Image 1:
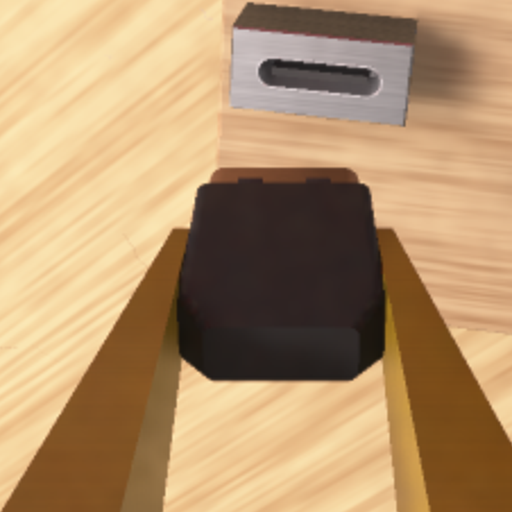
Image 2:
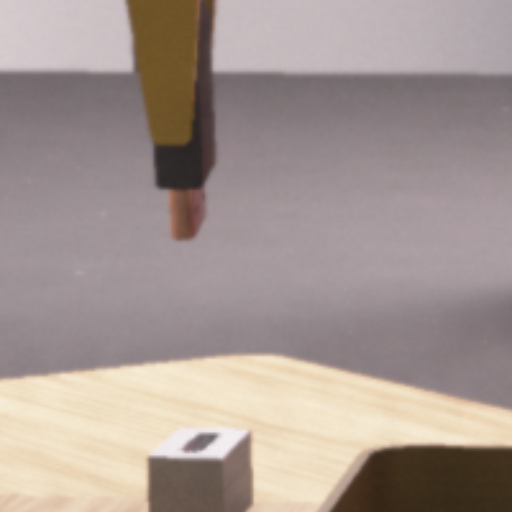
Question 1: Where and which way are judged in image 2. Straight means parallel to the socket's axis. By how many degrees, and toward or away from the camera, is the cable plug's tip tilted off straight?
7.6 degrees, away from the camera.
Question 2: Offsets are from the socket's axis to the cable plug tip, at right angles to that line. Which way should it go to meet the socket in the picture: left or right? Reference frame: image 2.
Right
